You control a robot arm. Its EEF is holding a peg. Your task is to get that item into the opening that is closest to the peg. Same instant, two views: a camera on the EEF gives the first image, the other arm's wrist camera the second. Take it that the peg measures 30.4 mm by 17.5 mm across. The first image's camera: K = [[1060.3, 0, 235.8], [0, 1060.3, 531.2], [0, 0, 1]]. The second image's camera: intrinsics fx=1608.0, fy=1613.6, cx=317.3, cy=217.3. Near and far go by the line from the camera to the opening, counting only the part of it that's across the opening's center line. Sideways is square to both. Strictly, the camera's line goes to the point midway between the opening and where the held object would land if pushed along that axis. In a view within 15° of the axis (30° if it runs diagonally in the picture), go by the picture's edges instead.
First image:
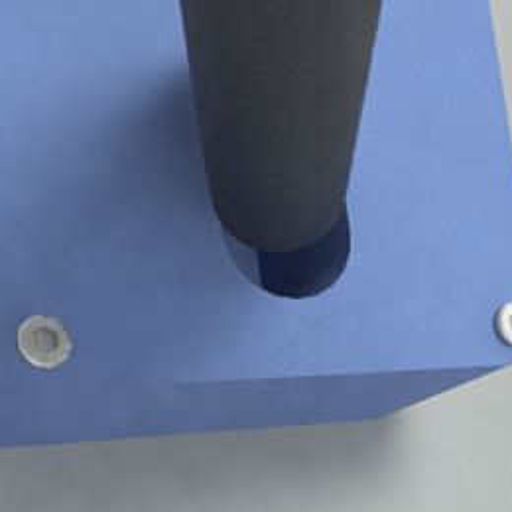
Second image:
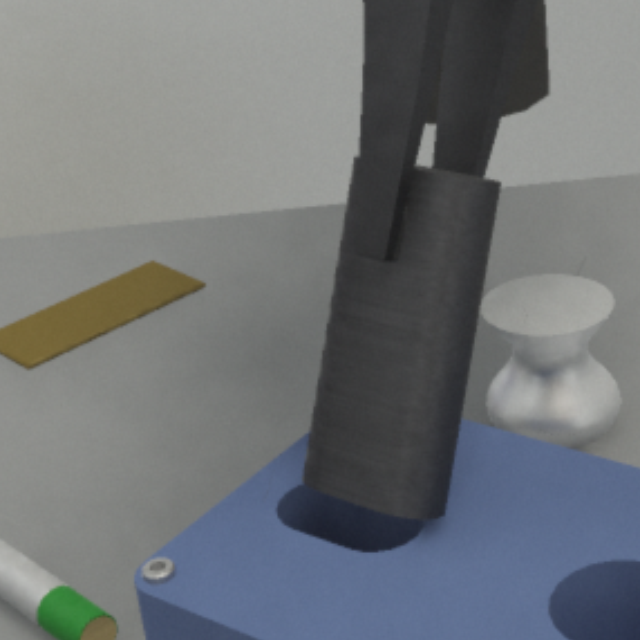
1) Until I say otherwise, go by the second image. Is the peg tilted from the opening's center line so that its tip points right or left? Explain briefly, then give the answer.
Tip at (372, 495)
50 mm back along its center line: (414, 242)
If it were straight, that would be at (345, 264)
The difference has a component of 73.5 px right
At about 5.34 px/mm, that's 73.5 / 5.34 = 13.8 mm
Its back end leans asin(13.8 / 50) = 16° that way, so its tip points left
So: Left
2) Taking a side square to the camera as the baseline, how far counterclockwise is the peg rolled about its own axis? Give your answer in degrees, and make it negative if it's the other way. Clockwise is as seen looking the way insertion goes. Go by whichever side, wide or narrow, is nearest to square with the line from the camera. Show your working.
Across its tip, its midline runs from (311, 475) to (437, 517)
Square to the camera, that would run from (297, 482) to (448, 509)
So it's rolled about 31° clockwise
So: -31
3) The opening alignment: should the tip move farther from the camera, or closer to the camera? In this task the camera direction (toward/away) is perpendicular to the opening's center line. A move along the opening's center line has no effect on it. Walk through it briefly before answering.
The second image: tip at (372, 495), opening at (349, 513)
The first image: tip at (269, 136), opening at (280, 181)
Let g be the gap along the axis, d the offset away from the second image's camera, and s the offset to the right in the second image
s ≈ 4.9 mm
In the second image it looks 2.9 mm out along the axis: 0.83 g + 0.56 d - 0.01 s = 2.9
In the first image it looks 2.7 mm out along the axis: 0.57 g - 0.82 d - 0.01 s = 2.7
Solving: g = 4.0 mm, d = -0.6 mm
So: Farther
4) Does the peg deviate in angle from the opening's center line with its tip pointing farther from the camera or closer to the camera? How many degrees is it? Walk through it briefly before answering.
If it were straight, the peg would be seen about 57° from end-on
It's seen about 76° from end-on
Its back end leans 76 - 57 = 19° farther from the camera, so its tip points closer to the camera
So: 19 degrees closer
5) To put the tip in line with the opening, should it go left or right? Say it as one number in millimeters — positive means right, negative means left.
-4.9
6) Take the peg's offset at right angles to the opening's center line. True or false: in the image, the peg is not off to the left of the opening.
True
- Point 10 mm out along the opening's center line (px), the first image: (314, 147)
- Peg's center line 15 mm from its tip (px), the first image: (269, 77)
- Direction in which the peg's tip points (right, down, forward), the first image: [0.03, 0.07, 1.00]
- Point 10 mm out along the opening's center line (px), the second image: (344, 470)
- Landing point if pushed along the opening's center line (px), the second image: (374, 512)
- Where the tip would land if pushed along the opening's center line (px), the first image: (257, 149)
